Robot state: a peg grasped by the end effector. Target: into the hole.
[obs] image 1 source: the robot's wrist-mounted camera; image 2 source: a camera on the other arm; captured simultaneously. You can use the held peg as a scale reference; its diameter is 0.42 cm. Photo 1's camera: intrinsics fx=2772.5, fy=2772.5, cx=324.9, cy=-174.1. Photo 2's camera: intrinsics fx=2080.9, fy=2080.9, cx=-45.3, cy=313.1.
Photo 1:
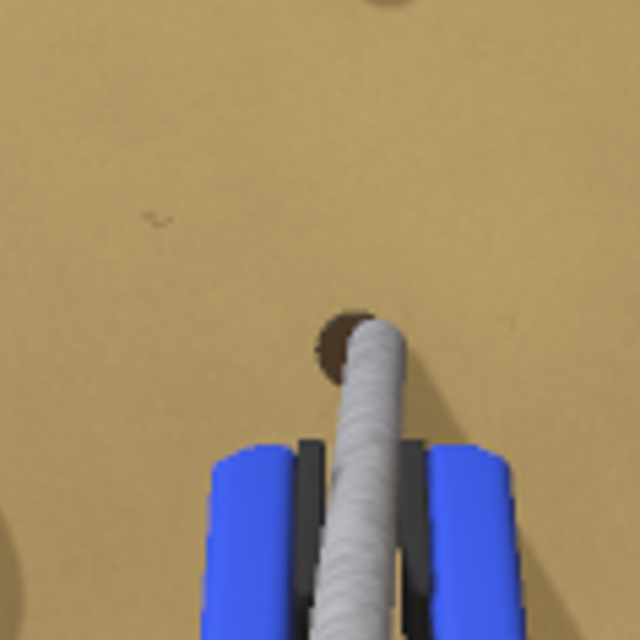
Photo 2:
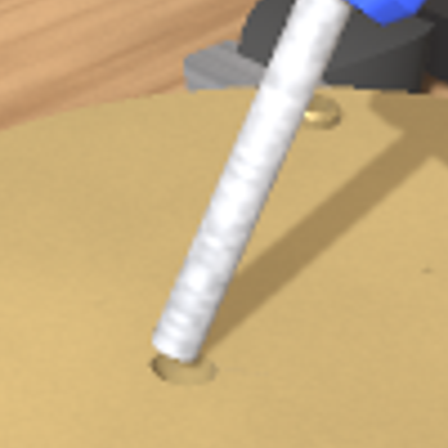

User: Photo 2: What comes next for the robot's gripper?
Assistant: Swing the peg's back end 14° left and 9° closer to the camera, pivoting on its bottom. Move the peg 1.0 mm right and 1.3 mm closer to the camera. Then slide it straight in.
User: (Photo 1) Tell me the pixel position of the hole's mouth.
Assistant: (354, 349)
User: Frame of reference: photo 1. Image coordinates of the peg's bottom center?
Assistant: (377, 348)
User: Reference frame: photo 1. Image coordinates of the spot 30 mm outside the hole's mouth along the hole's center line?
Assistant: (345, 330)
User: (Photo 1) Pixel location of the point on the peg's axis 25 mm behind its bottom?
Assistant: (368, 448)
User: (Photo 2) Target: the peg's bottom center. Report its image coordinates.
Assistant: (174, 347)
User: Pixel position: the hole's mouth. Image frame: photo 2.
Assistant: (183, 367)
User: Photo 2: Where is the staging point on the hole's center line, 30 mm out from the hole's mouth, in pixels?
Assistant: (230, 45)
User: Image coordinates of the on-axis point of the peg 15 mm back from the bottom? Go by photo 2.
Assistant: (241, 193)
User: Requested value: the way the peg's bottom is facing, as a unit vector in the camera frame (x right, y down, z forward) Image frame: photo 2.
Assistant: [-0.32, 0.85, 0.42]
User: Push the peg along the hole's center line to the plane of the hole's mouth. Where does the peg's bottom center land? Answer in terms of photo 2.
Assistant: (173, 357)
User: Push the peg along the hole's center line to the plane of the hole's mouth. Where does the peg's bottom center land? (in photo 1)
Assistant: (377, 348)
